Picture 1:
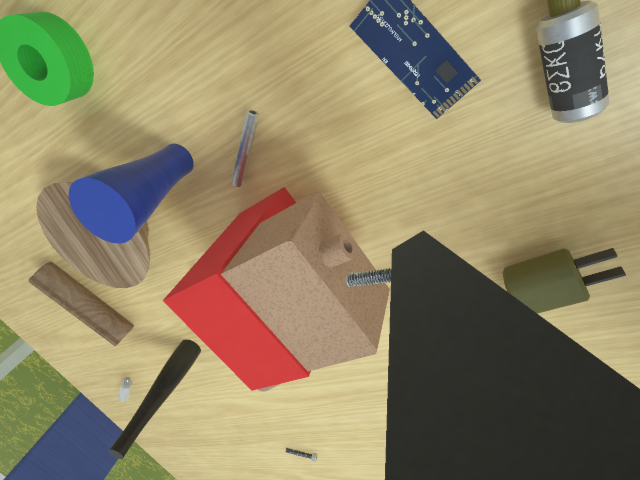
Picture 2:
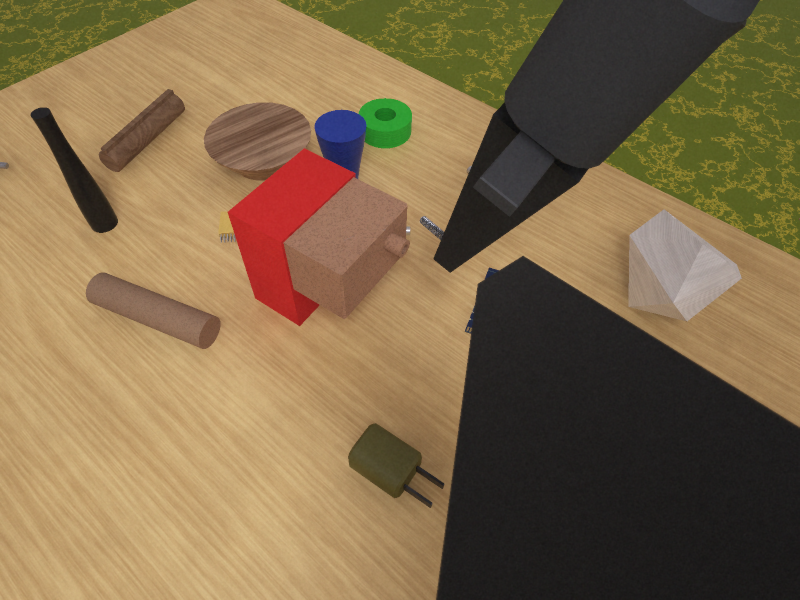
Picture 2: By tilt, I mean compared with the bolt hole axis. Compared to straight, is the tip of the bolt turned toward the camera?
No

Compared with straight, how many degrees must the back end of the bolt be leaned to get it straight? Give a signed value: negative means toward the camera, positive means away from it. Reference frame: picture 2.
+10°

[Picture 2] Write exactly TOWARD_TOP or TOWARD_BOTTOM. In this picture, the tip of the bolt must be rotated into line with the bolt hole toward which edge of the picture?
TOWARD_BOTTOM

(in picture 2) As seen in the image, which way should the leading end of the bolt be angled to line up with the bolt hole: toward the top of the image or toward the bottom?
bottom

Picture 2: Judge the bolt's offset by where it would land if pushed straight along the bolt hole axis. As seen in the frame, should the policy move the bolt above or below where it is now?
Below

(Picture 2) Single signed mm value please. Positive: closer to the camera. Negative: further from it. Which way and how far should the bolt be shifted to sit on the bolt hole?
-23
